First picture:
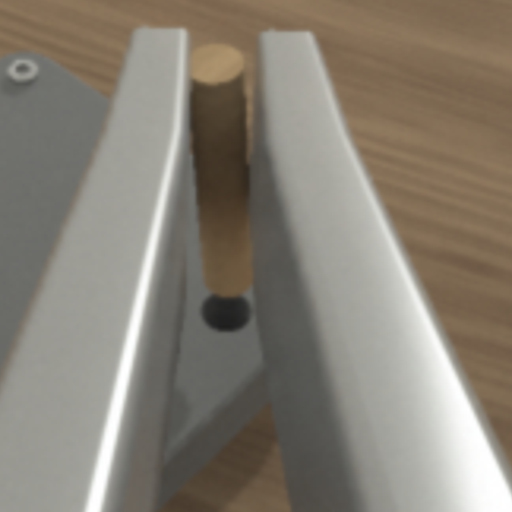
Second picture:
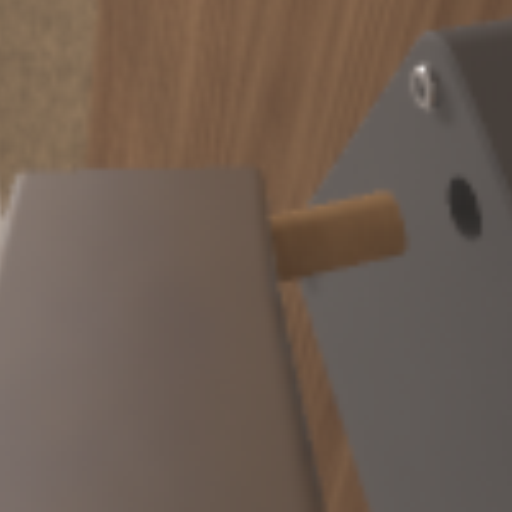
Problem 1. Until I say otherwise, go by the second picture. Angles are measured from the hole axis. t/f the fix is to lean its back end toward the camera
true
